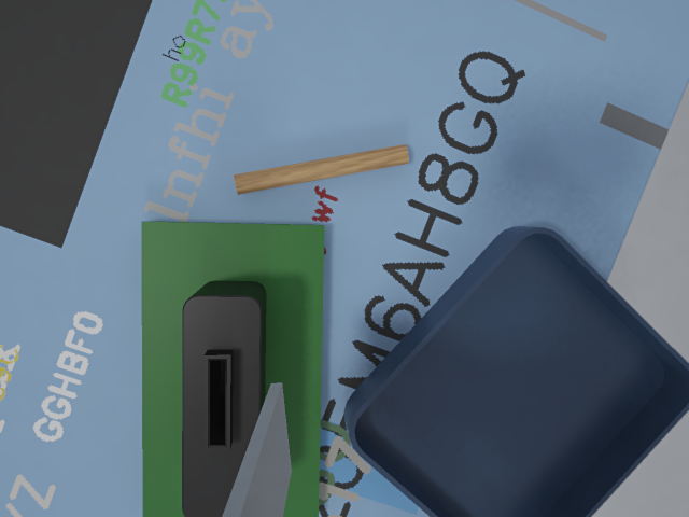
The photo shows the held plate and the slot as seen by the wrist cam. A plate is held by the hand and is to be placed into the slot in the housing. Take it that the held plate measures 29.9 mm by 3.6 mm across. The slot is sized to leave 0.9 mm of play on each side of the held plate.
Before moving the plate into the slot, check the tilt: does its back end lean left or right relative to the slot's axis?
Left

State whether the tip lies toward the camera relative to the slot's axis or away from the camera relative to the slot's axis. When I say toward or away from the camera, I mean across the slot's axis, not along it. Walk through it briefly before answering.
Tip at (281, 427), slot at (217, 403)
Gap along the axis ≈ 26.9 mm
Pushed straight in, it lands at (282, 400)
Its miss has a component of 14.6 px toward the camera
Scale that way ≈ 2.69 px/mm
Offset = 14.6 / 2.69 = 5.4 mm
Final answer: Toward

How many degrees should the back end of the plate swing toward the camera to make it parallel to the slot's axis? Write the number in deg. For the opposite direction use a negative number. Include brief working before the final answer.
Tip at (281, 427)
30 mm back along its center line: (268, 476)
If it were straight, that would be at (280, 469)
The difference has a component of 9.2 px away from the camera
At about 3.64 px/mm, that's 9.2 / 3.64 = 2.5 mm
Its back end leans asin(2.5 / 30) = 5° that way, so its tip points toward the camera
Final answer: 5

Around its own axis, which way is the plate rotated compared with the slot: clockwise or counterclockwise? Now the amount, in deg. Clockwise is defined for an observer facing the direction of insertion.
6° counterclockwise

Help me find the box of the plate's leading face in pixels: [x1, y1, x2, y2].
[271, 382, 291, 471]

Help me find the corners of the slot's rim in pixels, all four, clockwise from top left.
(209, 360), (225, 360), (224, 445), (209, 446)

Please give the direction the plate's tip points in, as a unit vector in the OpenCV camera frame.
[0.01, -0.14, 0.99]

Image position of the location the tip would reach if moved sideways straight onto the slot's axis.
(206, 431)
